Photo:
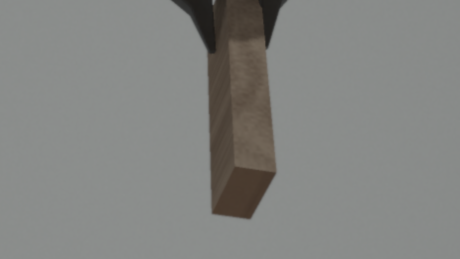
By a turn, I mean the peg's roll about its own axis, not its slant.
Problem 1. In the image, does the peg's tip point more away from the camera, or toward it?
Toward
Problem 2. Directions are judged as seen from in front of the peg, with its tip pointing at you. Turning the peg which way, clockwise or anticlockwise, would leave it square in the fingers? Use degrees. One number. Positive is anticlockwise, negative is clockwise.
16.2
